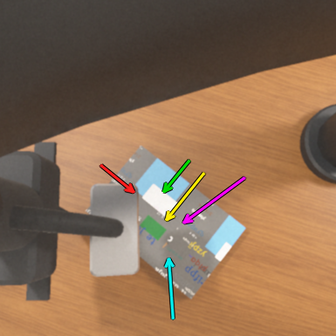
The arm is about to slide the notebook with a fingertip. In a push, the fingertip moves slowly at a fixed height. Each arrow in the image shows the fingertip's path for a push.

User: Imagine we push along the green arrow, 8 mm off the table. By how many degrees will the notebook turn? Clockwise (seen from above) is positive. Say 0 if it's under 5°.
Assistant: -12
